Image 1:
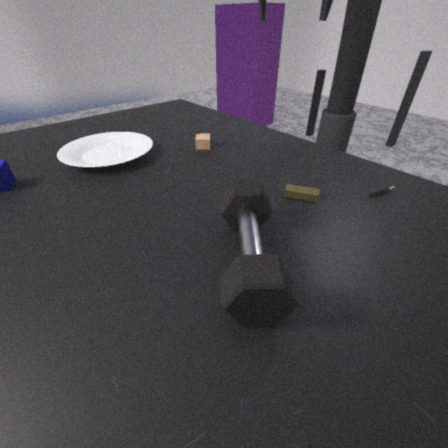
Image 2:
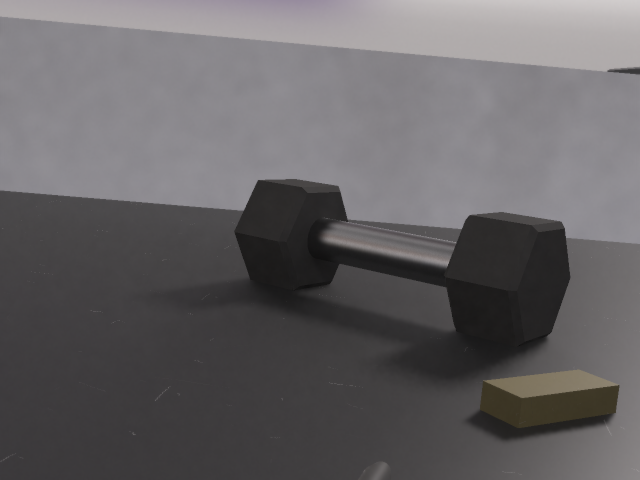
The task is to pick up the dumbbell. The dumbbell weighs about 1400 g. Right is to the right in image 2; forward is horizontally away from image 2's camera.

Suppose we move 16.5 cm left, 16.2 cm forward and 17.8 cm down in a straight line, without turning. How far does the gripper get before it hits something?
About 26.8 cm
